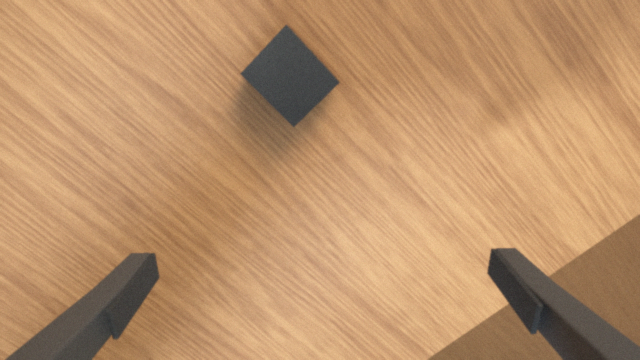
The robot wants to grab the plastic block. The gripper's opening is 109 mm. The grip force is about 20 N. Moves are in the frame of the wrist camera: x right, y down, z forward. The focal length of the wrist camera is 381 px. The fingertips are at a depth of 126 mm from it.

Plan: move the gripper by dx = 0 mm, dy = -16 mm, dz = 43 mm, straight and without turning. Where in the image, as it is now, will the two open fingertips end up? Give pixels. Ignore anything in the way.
[199, 207] and [445, 203]

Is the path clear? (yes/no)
yes
